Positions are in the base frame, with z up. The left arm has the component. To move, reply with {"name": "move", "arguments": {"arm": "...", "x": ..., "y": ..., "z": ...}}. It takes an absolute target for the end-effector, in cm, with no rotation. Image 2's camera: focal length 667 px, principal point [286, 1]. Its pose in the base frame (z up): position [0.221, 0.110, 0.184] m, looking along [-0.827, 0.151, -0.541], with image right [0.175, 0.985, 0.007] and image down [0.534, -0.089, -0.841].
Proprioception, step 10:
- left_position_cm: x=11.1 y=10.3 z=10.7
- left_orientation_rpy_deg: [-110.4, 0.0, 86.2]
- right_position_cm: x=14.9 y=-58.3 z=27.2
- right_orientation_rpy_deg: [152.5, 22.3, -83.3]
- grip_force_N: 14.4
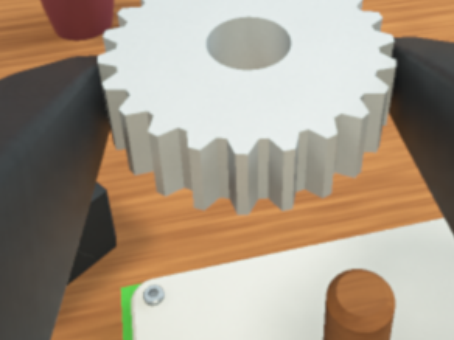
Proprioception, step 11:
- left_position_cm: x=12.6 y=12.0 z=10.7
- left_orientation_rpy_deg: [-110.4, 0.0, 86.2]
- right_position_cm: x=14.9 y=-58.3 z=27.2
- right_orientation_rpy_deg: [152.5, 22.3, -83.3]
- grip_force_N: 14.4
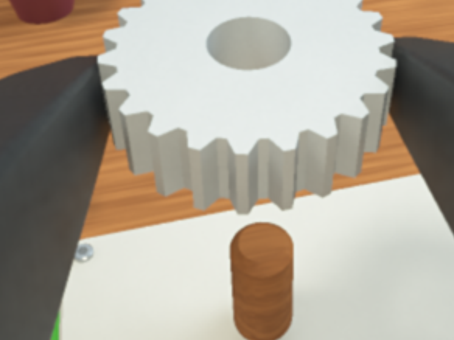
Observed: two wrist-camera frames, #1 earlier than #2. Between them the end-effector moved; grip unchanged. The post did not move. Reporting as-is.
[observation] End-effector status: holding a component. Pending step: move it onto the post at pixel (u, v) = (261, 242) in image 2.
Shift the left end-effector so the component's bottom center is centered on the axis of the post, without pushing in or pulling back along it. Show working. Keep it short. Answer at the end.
Now at x=12.6 y=12.0 z=10.7
Move by x=-0.1 y=0.2 z=0.0
x: 12.6 - 0.1 = 12.5
y: 12.0 + 0.2 = 12.2
z: 10.7 + 0.0 = 10.7
Final answer: {"name": "move", "arguments": {"arm": "left", "x": 12.5, "y": 12.2, "z": 10.7}}
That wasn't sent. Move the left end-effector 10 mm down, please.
{"name": "move", "arguments": {"arm": "left", "x": 12.6, "y": 12.0, "z": 9.7}}
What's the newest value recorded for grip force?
14.4 N
